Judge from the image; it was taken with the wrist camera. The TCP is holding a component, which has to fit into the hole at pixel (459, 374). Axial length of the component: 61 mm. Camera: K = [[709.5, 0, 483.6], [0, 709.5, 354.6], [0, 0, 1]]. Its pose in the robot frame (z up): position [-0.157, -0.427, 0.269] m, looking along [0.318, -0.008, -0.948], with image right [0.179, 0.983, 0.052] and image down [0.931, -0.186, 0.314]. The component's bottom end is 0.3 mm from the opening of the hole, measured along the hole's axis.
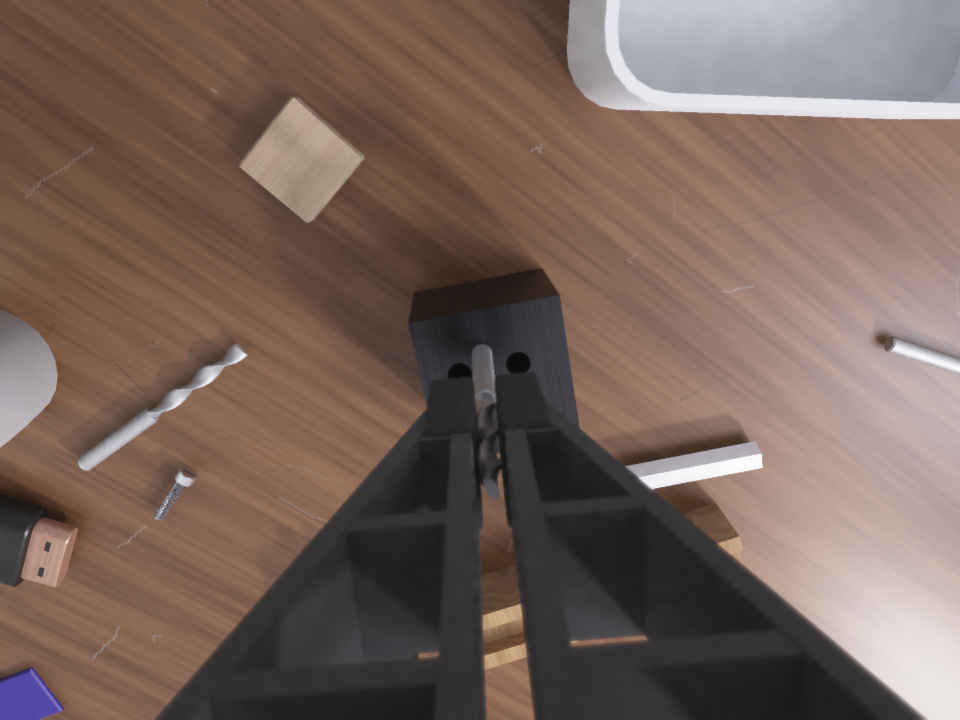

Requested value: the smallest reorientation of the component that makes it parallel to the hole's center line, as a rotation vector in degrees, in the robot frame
[-2, -3, 0]

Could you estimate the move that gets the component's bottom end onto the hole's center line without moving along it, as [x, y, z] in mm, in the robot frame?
[4.6, -6.4, 0.0]

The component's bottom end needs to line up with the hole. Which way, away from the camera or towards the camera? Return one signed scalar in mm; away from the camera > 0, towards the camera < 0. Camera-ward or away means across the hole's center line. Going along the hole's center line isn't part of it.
5.2

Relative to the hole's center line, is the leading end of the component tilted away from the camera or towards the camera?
Towards

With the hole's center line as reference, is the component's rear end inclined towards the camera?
No

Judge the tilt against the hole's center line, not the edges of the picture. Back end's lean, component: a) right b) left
b

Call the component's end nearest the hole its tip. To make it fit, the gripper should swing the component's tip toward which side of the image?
Left

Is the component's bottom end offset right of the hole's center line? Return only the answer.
Yes

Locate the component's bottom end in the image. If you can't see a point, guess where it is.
(482, 352)

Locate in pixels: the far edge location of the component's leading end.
(482, 360)

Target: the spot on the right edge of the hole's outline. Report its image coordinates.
(472, 373)

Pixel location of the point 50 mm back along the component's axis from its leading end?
(489, 455)

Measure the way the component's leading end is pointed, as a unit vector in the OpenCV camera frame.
[-0.03, -0.37, 0.93]

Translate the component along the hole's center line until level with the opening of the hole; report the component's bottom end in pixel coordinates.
(481, 352)

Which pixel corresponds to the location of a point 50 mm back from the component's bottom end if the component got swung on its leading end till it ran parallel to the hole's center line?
(495, 440)

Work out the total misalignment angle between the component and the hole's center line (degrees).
4°
